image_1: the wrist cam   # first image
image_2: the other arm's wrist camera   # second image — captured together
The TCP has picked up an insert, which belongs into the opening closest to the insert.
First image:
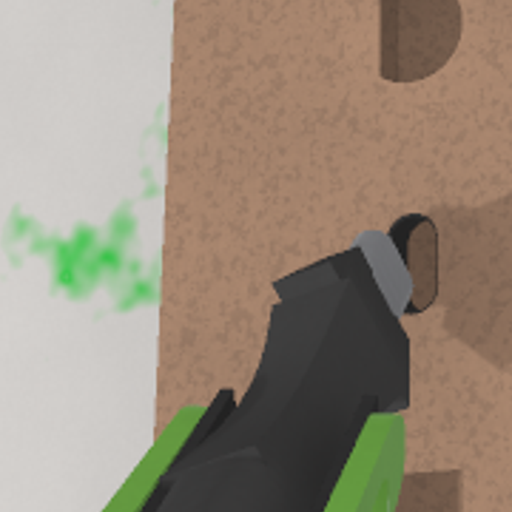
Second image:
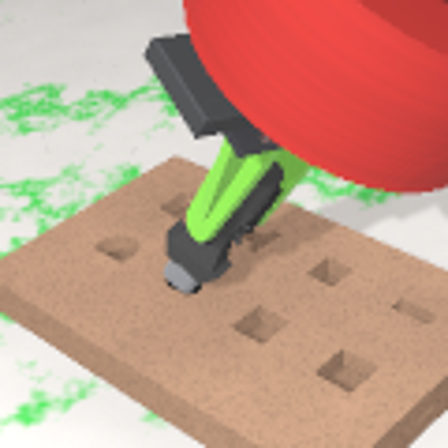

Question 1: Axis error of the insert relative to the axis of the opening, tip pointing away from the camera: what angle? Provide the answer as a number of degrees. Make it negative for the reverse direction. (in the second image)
24
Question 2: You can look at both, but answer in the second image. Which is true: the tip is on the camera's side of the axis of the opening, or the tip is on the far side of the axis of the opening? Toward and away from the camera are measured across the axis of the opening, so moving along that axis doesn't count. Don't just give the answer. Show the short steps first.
The second image: tip at [177, 280], opening at [184, 284]
The first image: tip at [384, 264], opening at [412, 263]
Let g be the gap along the axis, d the offset away from the second image's camera, and s the offset to the right in the second image
s ≈ -1.7 mm
In the second image it looks 1.5 mm out along the axis: 0.81 g + 0.59 d = 1.5
In the first image it looks 0.5 mm across the axis (down is positive): -0.88 d + 0.47 s = 0.5
Solving: g = 2.9 mm, d = -1.5 mm
=> camera's side
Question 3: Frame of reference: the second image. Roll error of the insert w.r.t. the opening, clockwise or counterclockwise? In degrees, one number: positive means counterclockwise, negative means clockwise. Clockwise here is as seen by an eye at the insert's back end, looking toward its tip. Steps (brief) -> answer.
Across its tip, its midline runs from [164, 269] to [190, 291]
Matched to the opening, that would run from [167, 267] to [188, 292]
So it's rolled about 13° counterclockwise
=> 13
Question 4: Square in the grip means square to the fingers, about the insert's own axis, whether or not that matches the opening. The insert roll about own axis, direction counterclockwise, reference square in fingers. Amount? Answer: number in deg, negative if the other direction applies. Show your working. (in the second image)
Across its tip, its midline runs from [164, 269] to [190, 291]
Square in the fingers, that would run from [169, 266] to [185, 294]
So it's rolled about 24° counterclockwise
=> 24
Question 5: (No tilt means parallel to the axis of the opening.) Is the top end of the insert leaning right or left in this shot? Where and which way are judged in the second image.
Right.
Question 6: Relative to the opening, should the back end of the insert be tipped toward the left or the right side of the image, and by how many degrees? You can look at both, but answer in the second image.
Toward the left side, 26 degrees
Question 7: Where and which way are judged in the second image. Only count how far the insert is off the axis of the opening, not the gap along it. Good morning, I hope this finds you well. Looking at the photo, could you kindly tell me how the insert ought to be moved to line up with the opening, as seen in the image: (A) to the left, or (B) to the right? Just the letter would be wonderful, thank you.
B
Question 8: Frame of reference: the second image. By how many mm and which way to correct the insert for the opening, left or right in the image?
1.7 mm right
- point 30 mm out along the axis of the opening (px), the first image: [284, 248]
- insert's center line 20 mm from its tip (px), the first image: [333, 360]
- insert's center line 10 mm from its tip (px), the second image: [190, 261]
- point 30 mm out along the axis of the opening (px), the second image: [172, 197]
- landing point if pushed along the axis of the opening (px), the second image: [178, 288]
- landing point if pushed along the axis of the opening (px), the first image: [394, 265]
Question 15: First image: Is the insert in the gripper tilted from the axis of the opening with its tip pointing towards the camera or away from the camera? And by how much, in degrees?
14° away
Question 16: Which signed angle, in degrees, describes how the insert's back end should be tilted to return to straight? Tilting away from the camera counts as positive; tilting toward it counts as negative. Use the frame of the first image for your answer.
+14°
